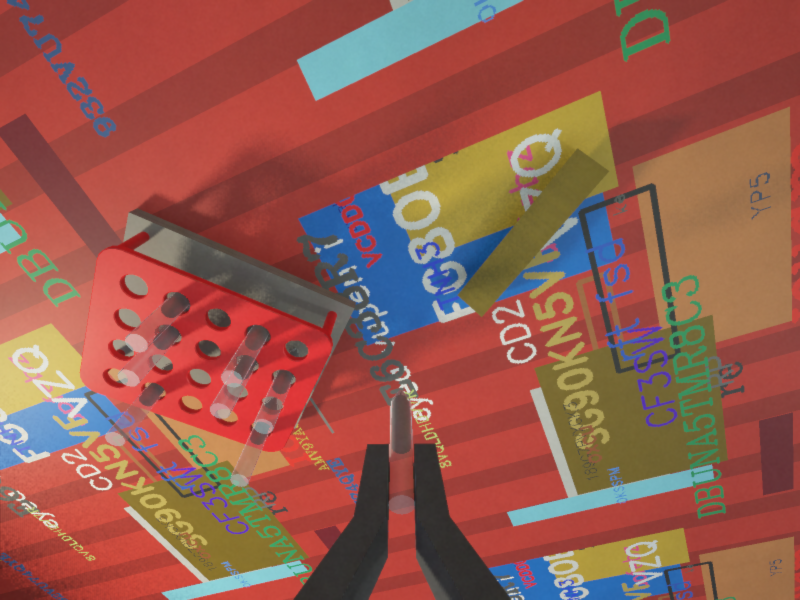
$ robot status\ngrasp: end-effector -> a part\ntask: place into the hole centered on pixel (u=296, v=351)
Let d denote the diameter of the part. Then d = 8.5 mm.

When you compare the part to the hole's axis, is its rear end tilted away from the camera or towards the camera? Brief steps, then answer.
If it were straight, the part would be seen about 40° from end-on
It's seen about 37° from end-on
Its rear end leans 40 - 37 = 3° towards the camera, so its leading end points away from the camera
So: towards
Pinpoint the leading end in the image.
(400, 391)
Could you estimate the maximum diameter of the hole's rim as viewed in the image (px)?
25 px
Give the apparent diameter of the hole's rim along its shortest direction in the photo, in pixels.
20 px
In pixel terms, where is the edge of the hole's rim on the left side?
(283, 348)
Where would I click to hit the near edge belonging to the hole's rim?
(297, 341)
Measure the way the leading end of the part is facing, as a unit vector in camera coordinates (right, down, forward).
[0.00, -0.42, 0.91]
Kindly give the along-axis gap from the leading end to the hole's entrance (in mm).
19.9 mm
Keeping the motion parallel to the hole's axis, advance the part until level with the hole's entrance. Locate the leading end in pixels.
(402, 364)
